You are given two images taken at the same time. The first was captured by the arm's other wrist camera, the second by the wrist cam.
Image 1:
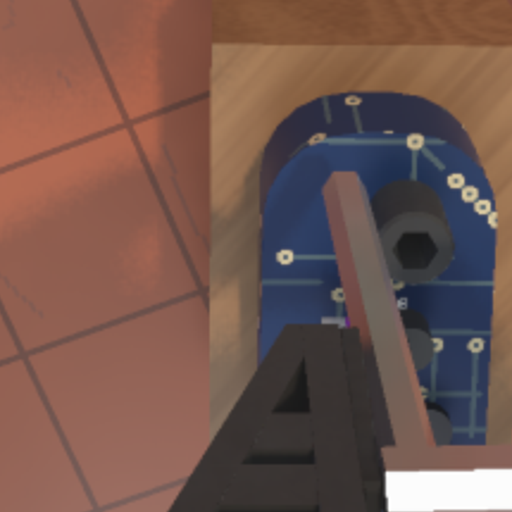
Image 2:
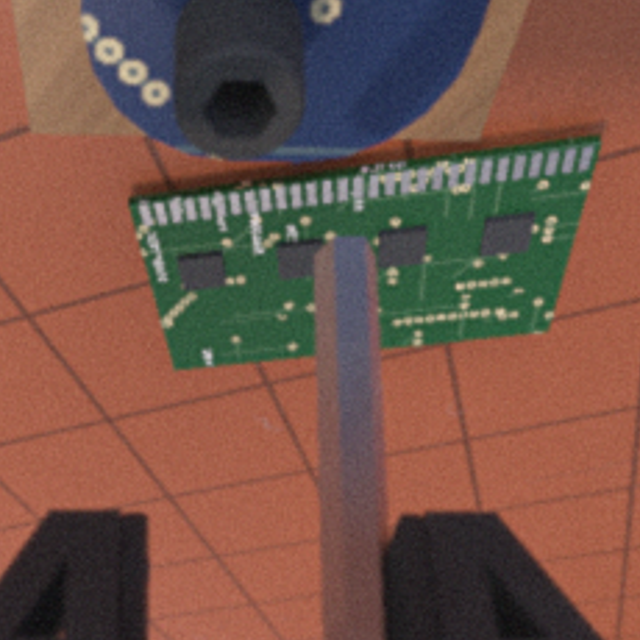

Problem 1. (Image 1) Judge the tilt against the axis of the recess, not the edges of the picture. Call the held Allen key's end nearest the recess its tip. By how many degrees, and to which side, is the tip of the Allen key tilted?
2° to the left

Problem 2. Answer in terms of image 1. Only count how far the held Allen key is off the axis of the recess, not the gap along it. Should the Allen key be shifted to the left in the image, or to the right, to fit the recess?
It should be shifted to the right.

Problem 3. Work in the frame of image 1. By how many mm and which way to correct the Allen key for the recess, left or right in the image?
6.0 mm right

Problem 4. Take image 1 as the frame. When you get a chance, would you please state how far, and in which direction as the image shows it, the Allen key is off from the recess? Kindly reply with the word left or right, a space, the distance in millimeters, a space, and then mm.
left 6.0 mm

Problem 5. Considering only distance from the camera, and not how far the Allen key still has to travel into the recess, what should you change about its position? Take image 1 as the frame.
Move it farther from the camera

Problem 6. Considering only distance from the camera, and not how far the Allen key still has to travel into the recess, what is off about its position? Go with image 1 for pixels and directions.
It is too close to the camera
